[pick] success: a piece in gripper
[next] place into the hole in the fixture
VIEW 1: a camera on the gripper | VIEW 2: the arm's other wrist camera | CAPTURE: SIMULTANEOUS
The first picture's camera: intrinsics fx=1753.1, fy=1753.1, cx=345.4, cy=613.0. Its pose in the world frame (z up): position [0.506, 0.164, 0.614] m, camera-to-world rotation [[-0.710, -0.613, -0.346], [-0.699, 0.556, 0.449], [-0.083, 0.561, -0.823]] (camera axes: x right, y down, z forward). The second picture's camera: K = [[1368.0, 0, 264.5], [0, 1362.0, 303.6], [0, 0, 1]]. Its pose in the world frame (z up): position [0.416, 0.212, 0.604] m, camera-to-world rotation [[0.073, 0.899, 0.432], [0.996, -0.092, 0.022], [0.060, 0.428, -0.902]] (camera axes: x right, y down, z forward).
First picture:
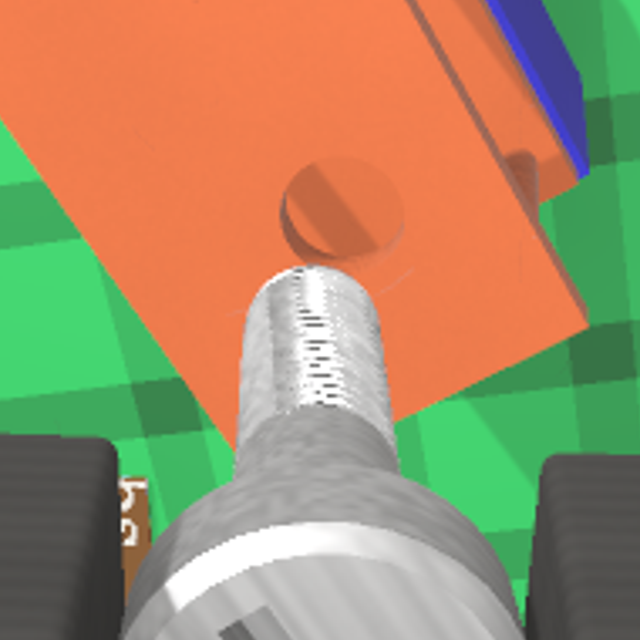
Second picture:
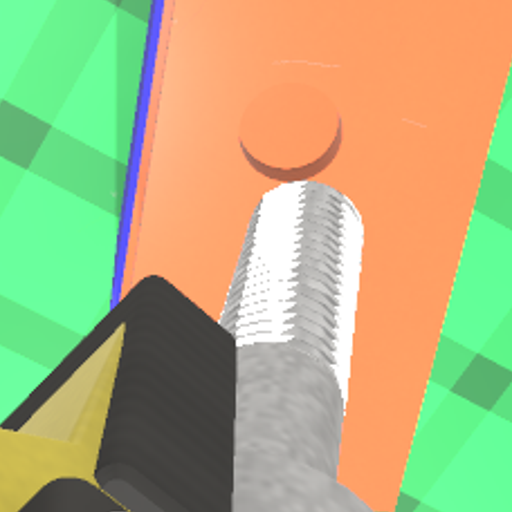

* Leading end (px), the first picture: (312, 328)
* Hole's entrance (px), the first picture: (342, 217)
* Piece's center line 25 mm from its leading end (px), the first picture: (315, 432)
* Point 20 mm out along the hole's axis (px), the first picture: (323, 299)
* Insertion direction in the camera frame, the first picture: [0.08, -0.56, 0.82]
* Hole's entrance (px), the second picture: (290, 133)
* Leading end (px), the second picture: (305, 231)
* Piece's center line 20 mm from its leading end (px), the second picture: (288, 320)
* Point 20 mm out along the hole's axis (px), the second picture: (305, 191)
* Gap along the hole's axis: 29.0 mm
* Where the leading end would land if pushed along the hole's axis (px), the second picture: (285, 141)
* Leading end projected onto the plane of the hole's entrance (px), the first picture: (340, 205)

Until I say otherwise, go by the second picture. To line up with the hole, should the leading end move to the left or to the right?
Right

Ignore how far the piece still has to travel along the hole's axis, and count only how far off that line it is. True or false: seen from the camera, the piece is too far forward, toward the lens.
False

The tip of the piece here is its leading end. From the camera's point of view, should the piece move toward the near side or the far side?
Toward the near side.

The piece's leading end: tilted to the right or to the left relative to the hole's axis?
Right

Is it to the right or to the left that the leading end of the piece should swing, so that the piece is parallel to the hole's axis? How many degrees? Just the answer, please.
10° left

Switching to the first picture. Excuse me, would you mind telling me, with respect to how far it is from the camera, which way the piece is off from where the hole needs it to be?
Too near the camera

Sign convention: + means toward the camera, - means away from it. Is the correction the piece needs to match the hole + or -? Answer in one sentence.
The correction is -.
